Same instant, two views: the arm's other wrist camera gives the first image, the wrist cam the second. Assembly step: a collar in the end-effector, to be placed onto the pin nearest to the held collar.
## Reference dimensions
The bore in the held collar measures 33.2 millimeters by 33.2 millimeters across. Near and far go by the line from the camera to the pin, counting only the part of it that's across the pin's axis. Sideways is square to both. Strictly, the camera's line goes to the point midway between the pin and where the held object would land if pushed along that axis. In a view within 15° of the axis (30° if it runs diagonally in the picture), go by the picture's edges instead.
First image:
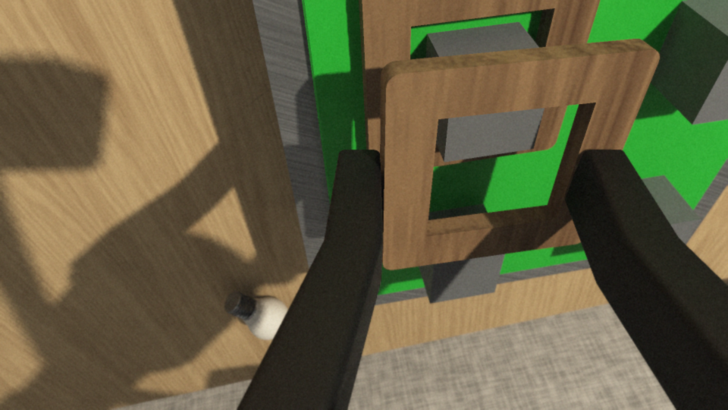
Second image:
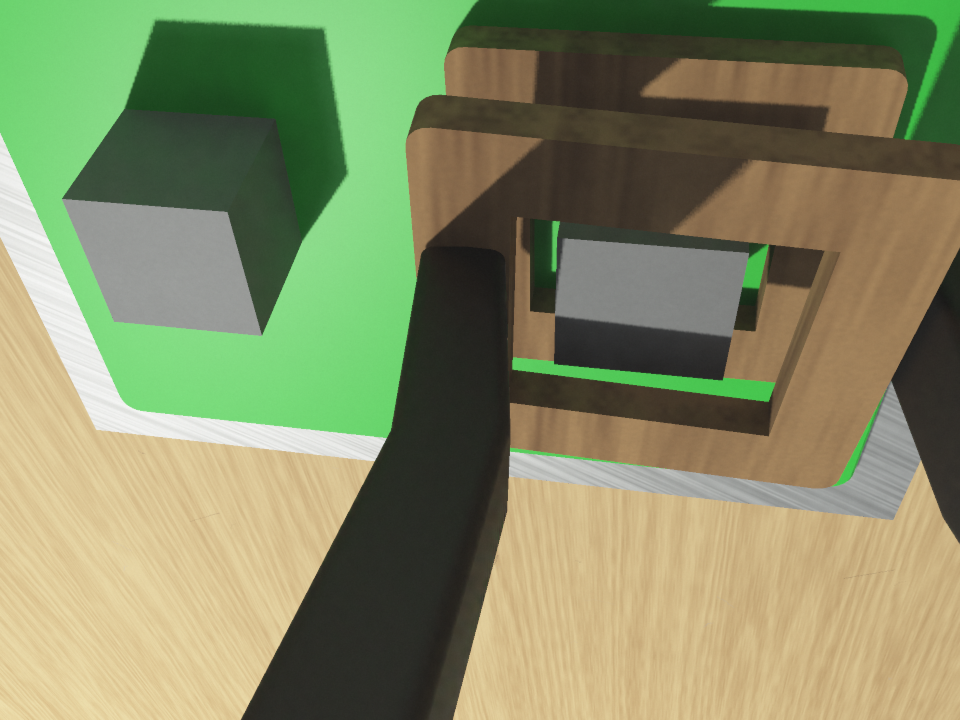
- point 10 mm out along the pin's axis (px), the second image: [639, 371]
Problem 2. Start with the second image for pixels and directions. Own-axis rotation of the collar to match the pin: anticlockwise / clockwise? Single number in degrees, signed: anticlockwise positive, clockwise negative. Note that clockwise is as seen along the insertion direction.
2
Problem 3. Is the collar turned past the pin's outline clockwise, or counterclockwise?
clockwise
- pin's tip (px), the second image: [644, 312]
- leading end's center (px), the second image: [654, 301]
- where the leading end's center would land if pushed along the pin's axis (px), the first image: [487, 144]
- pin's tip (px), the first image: [496, 118]
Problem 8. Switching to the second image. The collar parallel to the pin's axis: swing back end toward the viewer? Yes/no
yes
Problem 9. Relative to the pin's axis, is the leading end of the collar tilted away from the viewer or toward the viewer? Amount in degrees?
toward, 5°
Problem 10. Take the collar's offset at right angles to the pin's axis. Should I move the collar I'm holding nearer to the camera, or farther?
I should move it farther.
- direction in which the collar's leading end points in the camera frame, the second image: [0.17, -0.78, 0.60]
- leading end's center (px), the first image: [495, 160]
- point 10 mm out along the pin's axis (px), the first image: [512, 146]
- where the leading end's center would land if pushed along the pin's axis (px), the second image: [657, 268]
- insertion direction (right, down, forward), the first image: [-0.17, -0.72, 0.67]
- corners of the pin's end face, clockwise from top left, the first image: [452, 82], [555, 68], [533, 148], [444, 162]
